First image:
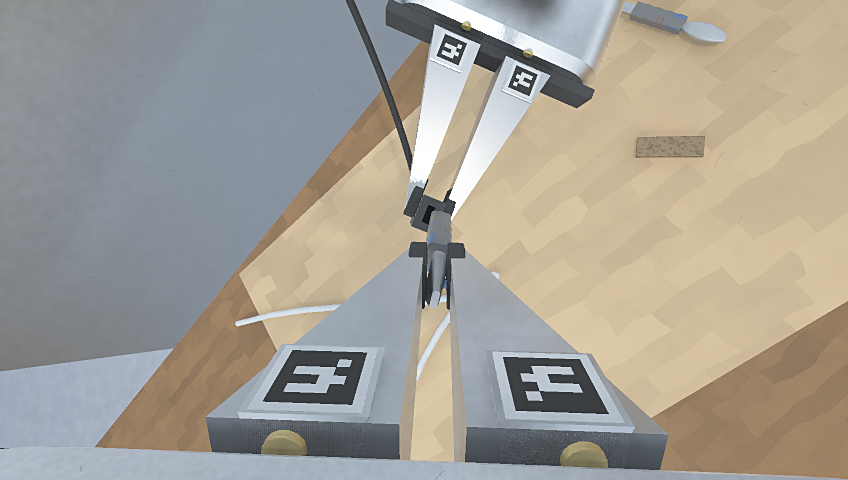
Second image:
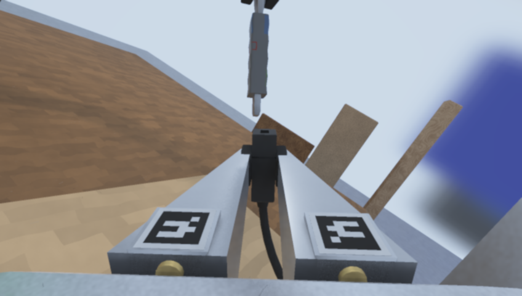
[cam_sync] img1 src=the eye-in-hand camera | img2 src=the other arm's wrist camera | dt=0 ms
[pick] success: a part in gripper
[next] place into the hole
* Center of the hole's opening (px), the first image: (429, 215)
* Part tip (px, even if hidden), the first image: (439, 218)
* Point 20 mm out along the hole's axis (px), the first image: (431, 216)
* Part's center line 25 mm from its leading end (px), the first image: (438, 235)
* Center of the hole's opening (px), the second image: (264, 131)
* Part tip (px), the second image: (256, 115)
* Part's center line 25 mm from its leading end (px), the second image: (257, 68)
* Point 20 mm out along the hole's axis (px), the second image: (265, 93)
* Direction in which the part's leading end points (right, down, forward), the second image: [-0.03, 1.00, -0.01]
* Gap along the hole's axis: 8.2 mm
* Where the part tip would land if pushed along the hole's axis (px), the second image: (255, 131)
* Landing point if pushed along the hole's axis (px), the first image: (438, 217)

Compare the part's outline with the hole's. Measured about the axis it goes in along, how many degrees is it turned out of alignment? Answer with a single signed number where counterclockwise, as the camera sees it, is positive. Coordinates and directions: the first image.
+10 degrees

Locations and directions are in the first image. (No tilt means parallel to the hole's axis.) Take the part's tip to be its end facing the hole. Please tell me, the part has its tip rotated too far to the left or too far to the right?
Too far to the right.

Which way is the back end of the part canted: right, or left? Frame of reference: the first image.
It's canted left.

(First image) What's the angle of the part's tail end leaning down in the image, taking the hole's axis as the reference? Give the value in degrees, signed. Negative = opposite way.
14

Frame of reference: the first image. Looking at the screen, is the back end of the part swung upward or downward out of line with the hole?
downward

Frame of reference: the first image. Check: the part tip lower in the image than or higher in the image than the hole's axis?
Lower

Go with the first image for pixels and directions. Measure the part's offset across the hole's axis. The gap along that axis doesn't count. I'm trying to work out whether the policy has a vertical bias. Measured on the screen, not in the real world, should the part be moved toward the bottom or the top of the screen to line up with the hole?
Top
